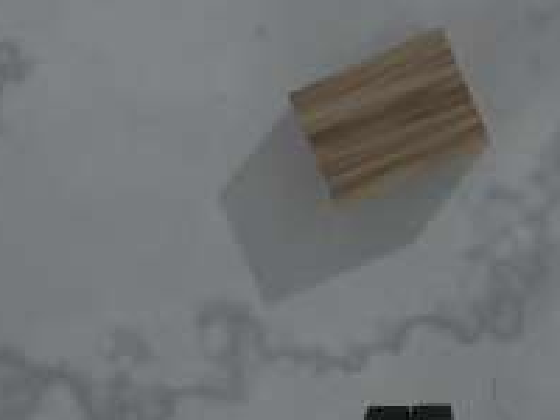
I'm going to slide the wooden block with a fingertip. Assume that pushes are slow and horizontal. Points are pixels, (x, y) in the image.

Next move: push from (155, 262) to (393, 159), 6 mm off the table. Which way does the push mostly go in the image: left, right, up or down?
right

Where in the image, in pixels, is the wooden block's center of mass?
(391, 118)

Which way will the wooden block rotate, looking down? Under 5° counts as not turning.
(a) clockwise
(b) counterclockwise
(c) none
b
